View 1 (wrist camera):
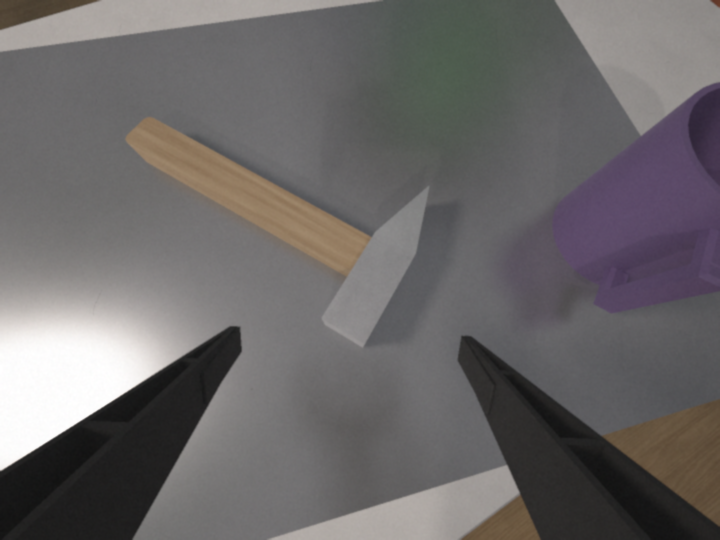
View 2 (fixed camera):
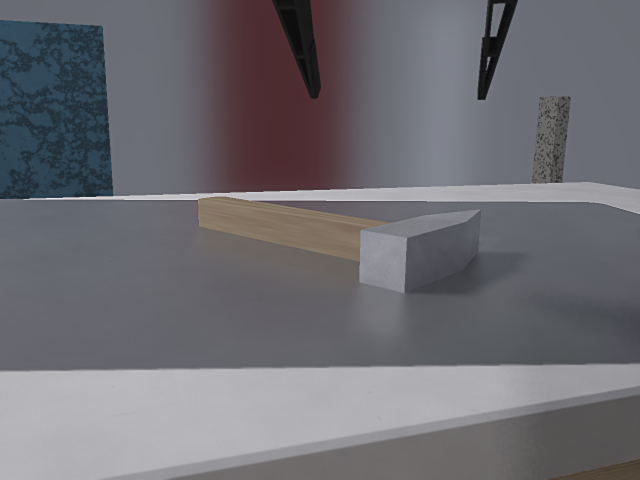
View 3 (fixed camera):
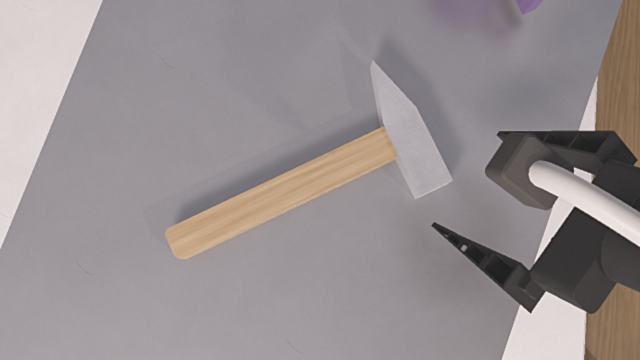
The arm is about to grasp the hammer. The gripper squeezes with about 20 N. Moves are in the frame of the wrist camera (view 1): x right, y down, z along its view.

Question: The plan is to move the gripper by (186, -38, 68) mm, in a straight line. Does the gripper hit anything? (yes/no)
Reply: yes

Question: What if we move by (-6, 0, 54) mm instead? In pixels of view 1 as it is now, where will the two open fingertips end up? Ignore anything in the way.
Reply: (271, 315) and (414, 321)

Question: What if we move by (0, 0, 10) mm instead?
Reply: (252, 332) and (450, 340)

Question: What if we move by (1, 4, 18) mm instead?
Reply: (262, 337) and (447, 345)

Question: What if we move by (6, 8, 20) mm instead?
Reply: (276, 346) and (458, 353)
